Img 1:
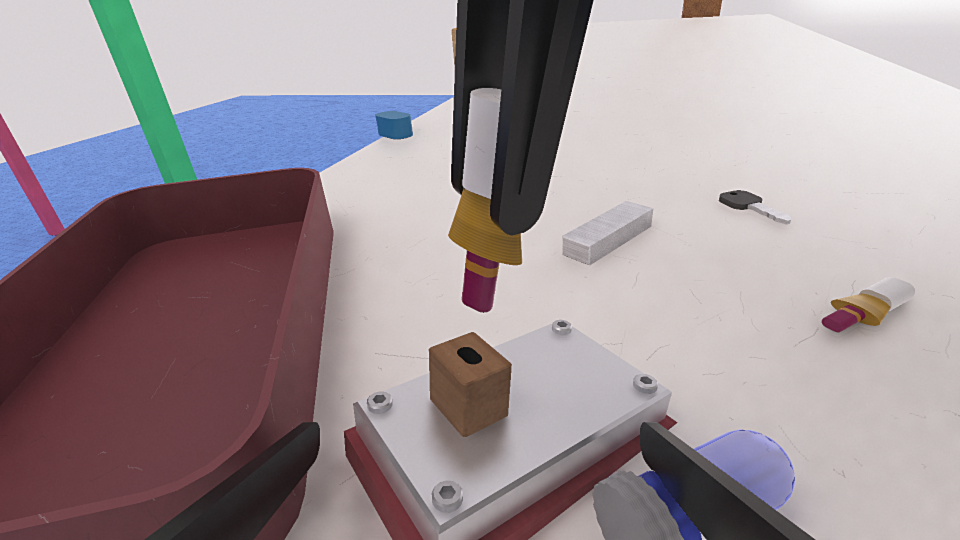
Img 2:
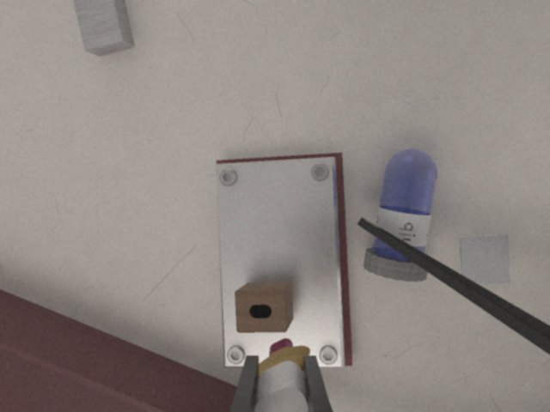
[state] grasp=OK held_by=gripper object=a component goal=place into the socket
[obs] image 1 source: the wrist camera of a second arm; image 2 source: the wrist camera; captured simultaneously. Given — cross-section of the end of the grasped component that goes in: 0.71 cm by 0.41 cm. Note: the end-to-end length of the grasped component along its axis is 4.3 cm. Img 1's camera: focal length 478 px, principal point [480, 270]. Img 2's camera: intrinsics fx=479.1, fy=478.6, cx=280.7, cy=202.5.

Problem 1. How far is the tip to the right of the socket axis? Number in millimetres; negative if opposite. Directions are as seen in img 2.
11

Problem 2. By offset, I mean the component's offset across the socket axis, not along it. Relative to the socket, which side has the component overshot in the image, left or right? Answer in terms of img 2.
Right

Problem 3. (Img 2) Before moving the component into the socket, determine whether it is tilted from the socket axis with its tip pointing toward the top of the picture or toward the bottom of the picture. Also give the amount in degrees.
0°

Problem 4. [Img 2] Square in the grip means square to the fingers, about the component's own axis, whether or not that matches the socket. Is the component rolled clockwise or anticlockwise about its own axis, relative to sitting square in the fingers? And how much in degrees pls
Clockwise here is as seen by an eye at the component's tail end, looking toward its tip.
anticlockwise, 26°

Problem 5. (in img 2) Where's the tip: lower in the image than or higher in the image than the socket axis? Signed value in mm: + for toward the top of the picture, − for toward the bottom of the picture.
-5

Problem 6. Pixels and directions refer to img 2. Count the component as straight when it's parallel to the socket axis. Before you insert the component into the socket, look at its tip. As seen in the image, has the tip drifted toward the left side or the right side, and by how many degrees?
The left side, 9 degrees

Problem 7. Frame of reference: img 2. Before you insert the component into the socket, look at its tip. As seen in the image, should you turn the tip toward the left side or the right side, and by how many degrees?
The right side, 9 degrees

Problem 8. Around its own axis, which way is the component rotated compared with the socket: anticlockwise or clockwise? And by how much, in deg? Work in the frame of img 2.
anticlockwise, 23°
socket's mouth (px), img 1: [469, 355]
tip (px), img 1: [476, 304]
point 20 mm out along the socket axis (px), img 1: [470, 286]
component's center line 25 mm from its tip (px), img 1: [490, 197]
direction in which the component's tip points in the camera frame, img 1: [-0.11, 0.82, 0.56]
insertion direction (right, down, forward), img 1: [-0.03, 0.89, 0.45]
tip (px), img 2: [281, 346]
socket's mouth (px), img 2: [260, 311]
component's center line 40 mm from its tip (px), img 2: [281, 404]
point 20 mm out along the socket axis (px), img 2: [247, 326]
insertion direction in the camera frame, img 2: [0.15, 0.01, 0.99]
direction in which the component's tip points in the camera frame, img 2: [0.00, 0.00, 1.00]
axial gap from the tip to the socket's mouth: 22 mm
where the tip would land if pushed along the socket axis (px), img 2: [291, 327]
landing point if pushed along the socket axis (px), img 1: [474, 386]
